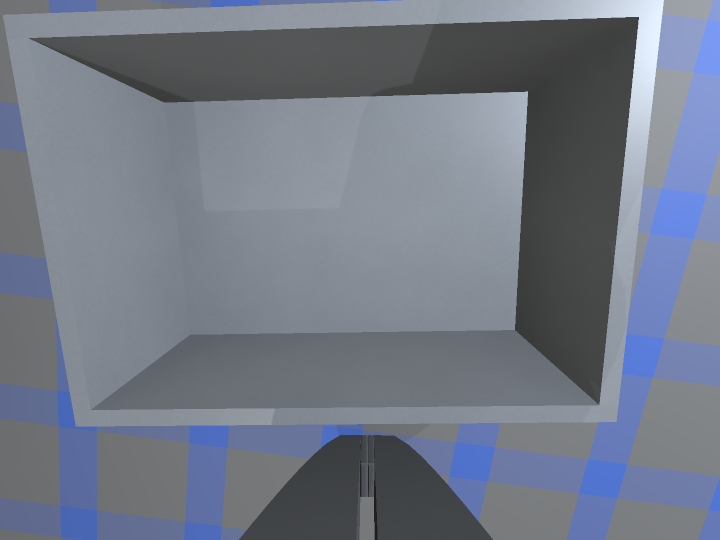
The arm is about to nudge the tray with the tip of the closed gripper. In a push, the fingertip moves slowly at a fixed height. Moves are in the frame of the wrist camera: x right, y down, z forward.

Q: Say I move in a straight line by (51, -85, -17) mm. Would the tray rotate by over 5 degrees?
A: Yes

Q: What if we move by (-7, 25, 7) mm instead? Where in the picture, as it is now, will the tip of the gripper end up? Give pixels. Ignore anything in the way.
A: (348, 507)

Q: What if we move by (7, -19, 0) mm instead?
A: (385, 396)
